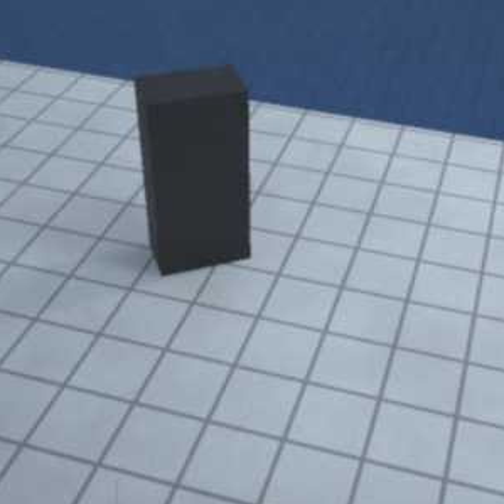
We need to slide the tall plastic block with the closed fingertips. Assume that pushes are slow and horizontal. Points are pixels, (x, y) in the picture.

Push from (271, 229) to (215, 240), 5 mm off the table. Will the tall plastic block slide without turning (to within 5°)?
Yes
